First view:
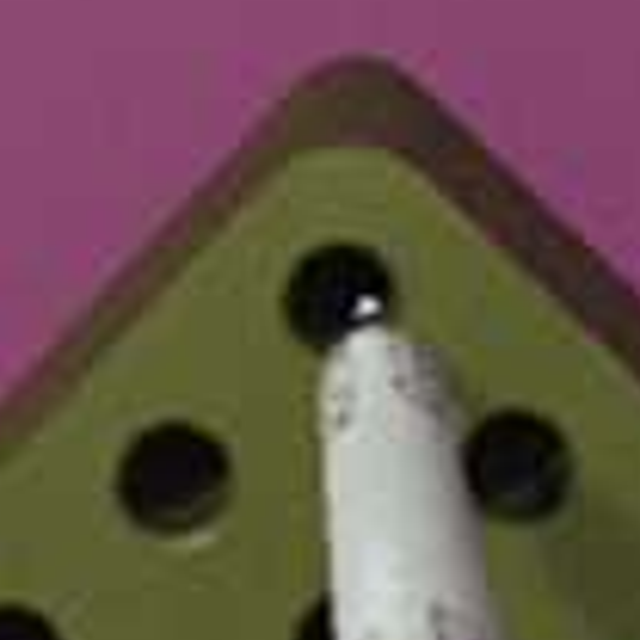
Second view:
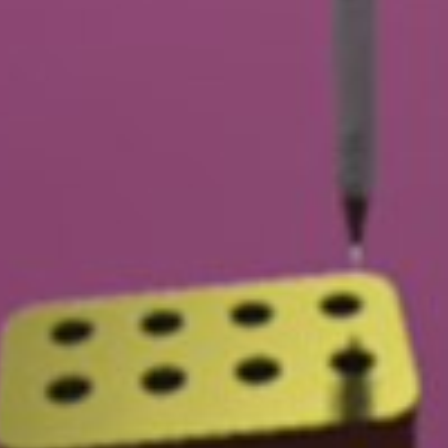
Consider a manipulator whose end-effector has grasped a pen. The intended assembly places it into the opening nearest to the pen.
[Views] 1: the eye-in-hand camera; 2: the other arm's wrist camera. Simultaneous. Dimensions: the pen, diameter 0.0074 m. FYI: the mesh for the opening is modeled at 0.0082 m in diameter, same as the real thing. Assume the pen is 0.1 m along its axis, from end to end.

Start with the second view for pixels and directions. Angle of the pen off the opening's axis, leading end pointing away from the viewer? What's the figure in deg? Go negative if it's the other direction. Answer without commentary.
4
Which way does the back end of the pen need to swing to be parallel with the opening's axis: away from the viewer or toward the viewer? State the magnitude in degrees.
4° away
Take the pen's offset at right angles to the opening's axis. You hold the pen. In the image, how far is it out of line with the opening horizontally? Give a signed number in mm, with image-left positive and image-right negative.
-3.1 mm
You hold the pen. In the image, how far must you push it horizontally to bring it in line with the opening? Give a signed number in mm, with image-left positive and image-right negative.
+3.1 mm
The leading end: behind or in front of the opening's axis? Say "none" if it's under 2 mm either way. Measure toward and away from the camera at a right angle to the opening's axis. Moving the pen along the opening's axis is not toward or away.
none
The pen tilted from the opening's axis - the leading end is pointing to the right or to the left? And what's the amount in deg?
1° left
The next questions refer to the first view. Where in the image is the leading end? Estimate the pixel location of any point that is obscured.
[368, 305]
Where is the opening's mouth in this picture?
[342, 304]
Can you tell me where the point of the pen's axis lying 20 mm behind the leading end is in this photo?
[382, 403]
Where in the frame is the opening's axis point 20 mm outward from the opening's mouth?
[335, 383]
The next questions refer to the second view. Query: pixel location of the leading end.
[355, 260]
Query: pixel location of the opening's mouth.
[341, 305]
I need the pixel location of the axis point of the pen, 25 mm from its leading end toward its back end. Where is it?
[354, 151]
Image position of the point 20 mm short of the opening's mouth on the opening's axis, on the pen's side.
[338, 219]
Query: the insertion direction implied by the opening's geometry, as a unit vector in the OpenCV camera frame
[0.07, 0.77, 0.64]
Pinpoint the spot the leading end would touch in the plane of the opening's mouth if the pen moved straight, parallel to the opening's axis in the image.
[357, 303]
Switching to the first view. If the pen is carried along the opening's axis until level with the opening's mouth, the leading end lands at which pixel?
[369, 270]
